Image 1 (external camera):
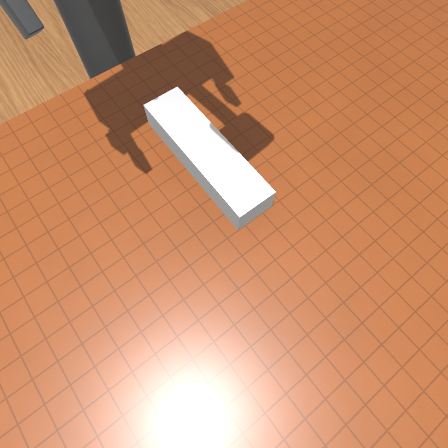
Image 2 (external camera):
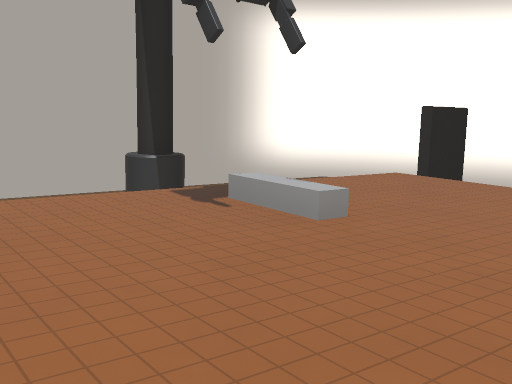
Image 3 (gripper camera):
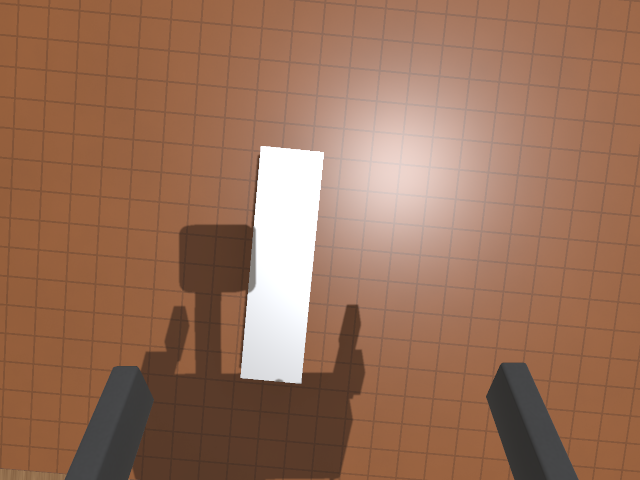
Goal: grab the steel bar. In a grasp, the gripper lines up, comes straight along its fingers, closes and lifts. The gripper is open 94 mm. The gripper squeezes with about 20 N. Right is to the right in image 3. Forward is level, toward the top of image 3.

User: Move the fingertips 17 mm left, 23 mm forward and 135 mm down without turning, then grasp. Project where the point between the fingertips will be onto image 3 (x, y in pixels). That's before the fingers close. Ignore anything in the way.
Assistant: (290, 250)

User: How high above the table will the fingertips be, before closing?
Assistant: 13 mm

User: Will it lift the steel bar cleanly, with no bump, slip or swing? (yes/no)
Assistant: yes

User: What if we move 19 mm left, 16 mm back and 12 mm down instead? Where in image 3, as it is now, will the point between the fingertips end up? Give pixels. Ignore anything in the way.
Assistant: (257, 415)

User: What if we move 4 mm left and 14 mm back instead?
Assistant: (304, 431)

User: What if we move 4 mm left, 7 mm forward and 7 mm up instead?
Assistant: (305, 365)

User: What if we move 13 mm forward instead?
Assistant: (320, 334)

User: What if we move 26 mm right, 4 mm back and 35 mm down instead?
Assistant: (392, 352)

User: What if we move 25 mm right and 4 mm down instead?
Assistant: (410, 376)
